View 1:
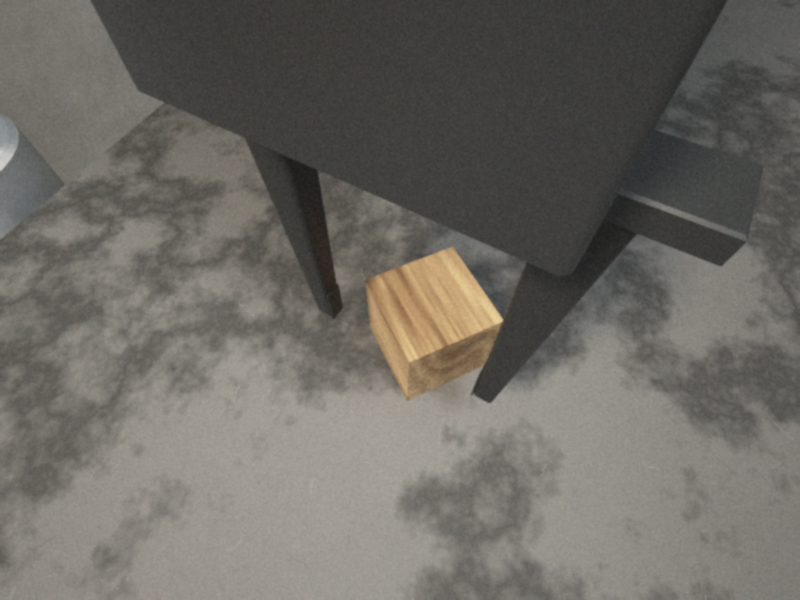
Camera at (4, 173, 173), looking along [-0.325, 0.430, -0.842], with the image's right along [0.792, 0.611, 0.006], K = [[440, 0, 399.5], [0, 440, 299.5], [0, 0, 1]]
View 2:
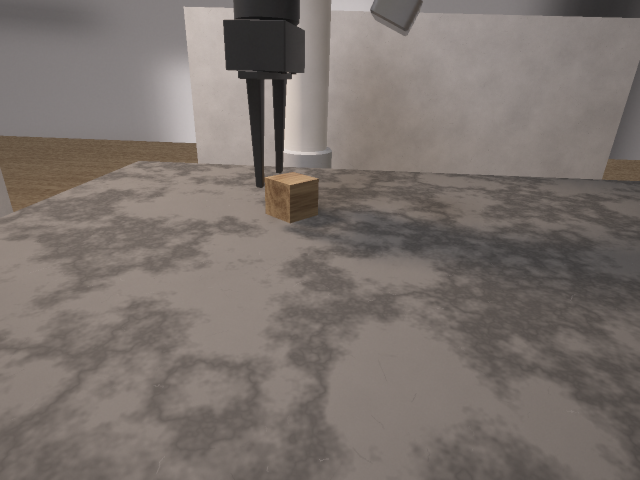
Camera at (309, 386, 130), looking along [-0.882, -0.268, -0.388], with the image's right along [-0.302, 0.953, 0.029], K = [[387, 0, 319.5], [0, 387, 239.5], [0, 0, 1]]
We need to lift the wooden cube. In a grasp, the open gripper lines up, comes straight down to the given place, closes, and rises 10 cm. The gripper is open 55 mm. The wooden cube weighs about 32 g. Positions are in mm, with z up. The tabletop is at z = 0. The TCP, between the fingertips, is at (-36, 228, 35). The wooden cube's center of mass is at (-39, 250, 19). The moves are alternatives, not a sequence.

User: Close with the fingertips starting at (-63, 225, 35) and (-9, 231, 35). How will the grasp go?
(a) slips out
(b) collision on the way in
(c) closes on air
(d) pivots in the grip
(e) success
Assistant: a

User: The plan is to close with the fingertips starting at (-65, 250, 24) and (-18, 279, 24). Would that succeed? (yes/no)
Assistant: no

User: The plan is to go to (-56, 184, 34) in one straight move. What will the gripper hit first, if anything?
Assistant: Nothing

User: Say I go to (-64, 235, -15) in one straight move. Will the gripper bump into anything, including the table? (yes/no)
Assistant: yes

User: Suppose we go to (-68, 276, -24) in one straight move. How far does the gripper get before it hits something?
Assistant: About 25 mm

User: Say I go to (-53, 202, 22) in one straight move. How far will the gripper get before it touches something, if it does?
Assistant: All the way
